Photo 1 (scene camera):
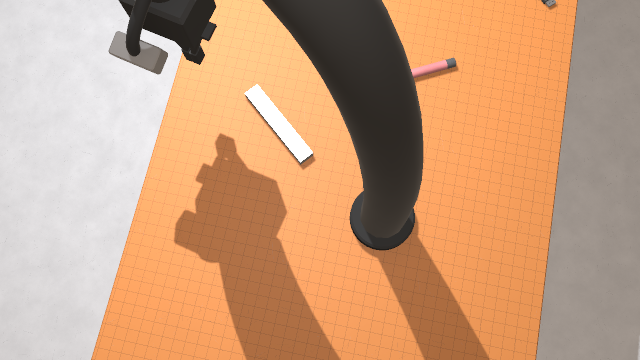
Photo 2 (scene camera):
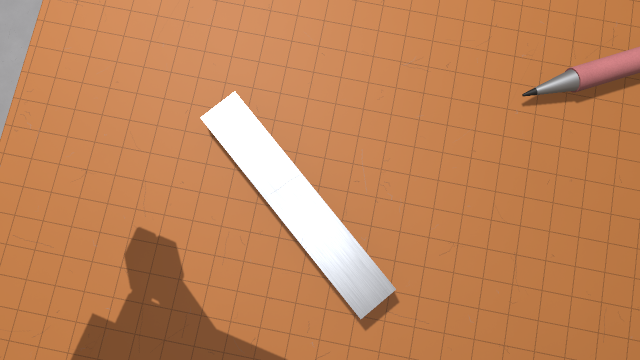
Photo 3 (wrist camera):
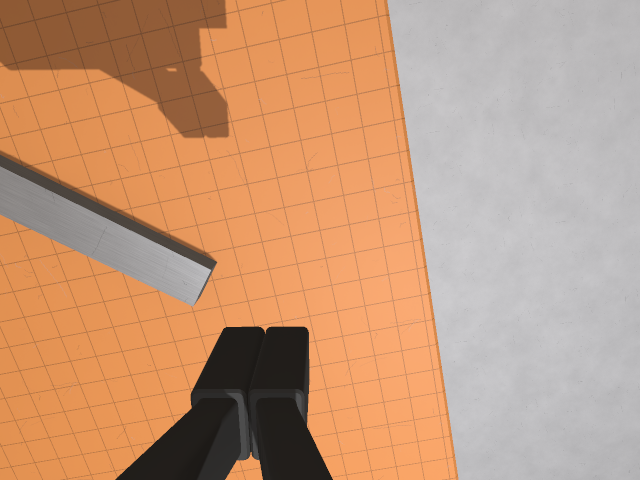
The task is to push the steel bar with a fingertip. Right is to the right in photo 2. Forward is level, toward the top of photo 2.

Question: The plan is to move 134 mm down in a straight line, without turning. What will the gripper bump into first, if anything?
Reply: The table
